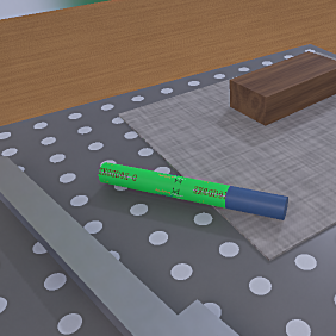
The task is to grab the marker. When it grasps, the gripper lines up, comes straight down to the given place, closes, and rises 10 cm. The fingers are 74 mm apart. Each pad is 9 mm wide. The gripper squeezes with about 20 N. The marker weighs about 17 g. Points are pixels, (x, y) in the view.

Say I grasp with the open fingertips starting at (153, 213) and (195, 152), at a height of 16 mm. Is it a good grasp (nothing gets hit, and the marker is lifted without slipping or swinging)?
No
